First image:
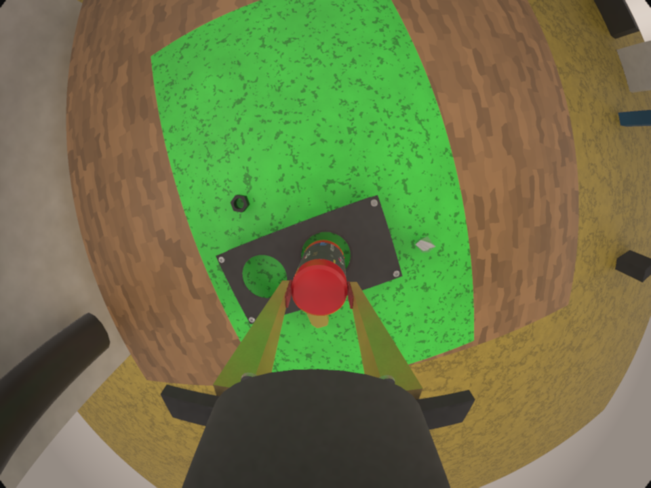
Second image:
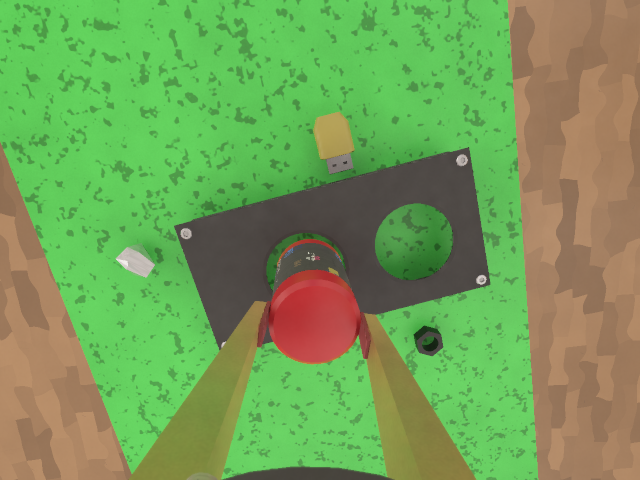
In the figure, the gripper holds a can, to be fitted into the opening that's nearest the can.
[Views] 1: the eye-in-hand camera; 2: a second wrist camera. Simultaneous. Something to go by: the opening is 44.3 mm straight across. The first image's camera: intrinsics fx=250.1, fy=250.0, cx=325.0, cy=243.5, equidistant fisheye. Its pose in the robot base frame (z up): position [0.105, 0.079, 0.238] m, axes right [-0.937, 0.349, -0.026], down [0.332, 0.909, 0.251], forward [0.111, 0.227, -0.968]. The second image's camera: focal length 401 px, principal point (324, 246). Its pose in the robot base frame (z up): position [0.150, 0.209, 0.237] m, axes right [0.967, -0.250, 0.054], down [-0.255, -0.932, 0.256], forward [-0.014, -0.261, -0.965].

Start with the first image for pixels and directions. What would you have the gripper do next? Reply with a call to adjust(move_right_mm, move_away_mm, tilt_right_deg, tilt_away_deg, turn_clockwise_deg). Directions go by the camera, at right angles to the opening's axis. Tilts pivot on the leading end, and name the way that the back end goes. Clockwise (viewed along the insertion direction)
adjust(1.6, -2.2, 1, 0, 0)
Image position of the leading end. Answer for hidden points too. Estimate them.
(323, 259)
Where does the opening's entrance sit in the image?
(325, 256)
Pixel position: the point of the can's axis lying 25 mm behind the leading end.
(322, 269)
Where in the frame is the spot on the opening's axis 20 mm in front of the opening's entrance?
(325, 263)
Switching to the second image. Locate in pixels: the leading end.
(309, 270)
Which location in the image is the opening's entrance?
(306, 272)
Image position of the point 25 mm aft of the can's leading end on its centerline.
(311, 286)
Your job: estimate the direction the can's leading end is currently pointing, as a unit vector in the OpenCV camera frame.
[-0.07, -0.26, 0.96]
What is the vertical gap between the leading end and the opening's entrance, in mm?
2.3 mm
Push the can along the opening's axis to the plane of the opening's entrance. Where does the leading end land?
(309, 268)
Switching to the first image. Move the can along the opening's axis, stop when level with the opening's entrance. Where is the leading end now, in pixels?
(323, 258)
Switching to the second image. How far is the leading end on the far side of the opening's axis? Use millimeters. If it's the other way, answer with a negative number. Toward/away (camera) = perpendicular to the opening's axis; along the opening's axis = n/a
-1.8
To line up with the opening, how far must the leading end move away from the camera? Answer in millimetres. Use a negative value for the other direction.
1.8
